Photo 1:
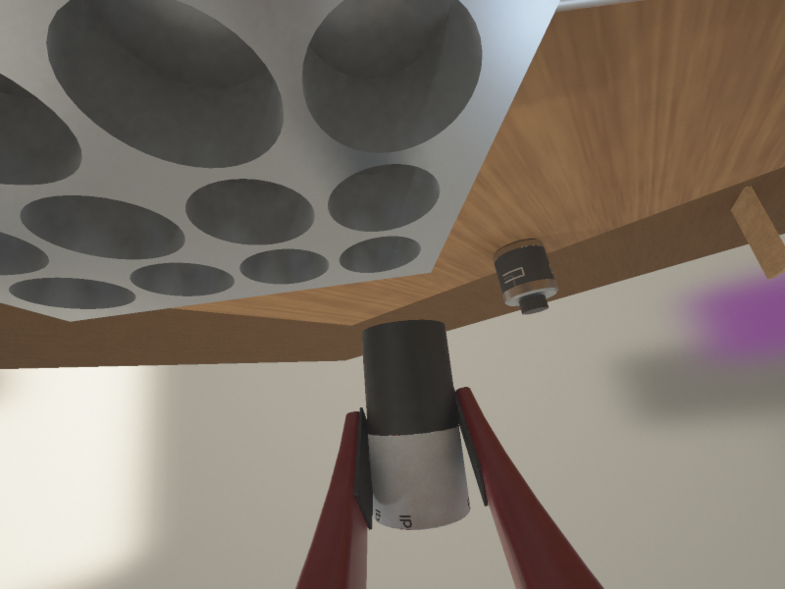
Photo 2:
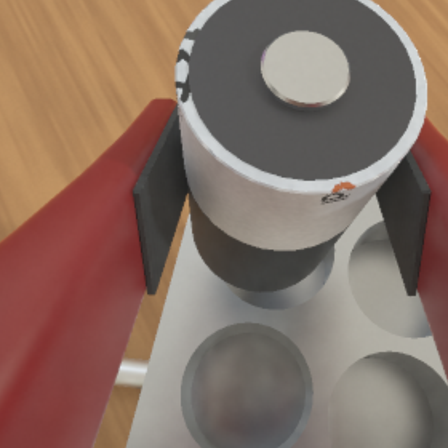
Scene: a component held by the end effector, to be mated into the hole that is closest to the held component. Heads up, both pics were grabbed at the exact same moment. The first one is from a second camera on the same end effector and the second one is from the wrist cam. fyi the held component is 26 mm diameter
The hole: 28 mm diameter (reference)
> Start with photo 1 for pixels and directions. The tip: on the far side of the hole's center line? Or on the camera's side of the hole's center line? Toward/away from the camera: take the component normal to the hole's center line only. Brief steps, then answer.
Photo 1: tip at (403, 328), hole at (380, 256)
Photo 2: tip at (261, 222), hole at (275, 248)
Let g be the gap along the axis, d the offset away from photo 1's camera, and s the offset to the right in photo 1
s ≈ 3.1 mm
In photo 1 it looks 23.1 mm out along the axis: 0.91 g + 0.41 d - 0.01 s = 23.1
In photo 2 it looks 4.5 mm out along the axis: 0.26 g + 0.97 d - 0.04 s = 4.5
Solving: g = 26.5 mm, d = -2.3 mm
=> camera's side
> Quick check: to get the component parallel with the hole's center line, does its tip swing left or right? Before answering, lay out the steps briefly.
Tip at (403, 328)
50 mm back along its center line: (421, 511)
If it were straight, that would be at (436, 509)
The difference has a component of 14.7 px left
At about 3.73 px/mm, that's 14.7 / 3.73 = 3.9 mm
Its rear end leans asin(3.9 / 50) = 4° that way, so its tip points right
=> left
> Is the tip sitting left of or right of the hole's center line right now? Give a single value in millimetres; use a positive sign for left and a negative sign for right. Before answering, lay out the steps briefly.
Tip at (403, 328), hole at (380, 256)
Gap along the axis ≈ 26.4 mm
Pushed straight in, it lands at (389, 252)
Its miss has a component of 9.3 px right
Scale that way ≈ 2.97 px/mm
Offset = 9.3 / 2.97 = 3.1 mm
=> -3.1
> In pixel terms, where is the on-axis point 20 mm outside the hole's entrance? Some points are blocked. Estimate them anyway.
(390, 312)
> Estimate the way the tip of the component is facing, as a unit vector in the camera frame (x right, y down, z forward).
[-0.09, -0.96, 0.27]
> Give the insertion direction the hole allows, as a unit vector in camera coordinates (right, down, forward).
[-0.17, -0.94, 0.28]
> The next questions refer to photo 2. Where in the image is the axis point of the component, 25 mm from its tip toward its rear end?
(276, 170)
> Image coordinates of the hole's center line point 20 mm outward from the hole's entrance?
(278, 222)
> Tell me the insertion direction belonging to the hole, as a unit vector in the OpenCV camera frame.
[-0.03, 0.40, 0.92]
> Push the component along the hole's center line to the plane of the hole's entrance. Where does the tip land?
(260, 257)
